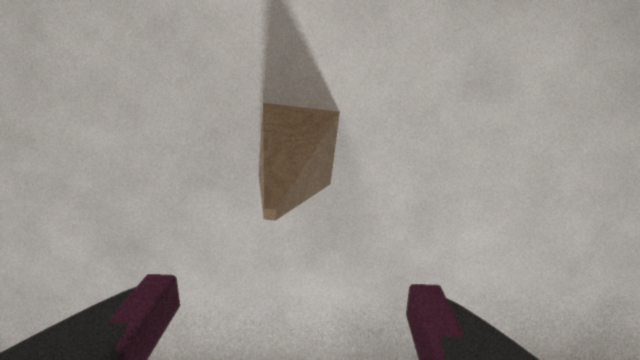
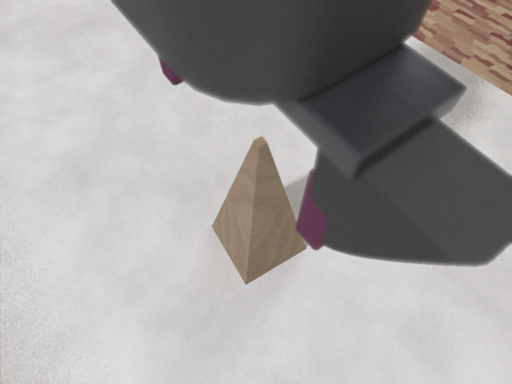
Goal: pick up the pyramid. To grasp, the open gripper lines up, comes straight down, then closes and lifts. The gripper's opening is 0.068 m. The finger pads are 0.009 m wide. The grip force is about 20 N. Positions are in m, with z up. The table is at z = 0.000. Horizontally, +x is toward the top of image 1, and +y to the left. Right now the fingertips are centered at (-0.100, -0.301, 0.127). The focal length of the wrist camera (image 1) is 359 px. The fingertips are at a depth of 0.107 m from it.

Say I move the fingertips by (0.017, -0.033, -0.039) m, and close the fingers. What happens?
A finger hits the pyramid on the way in.

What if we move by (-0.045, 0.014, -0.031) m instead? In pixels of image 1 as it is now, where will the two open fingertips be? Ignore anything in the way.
(188, 335) and (349, 341)

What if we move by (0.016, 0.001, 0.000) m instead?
(167, 245) and (406, 253)

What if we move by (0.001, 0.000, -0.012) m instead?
(193, 268) and (400, 275)
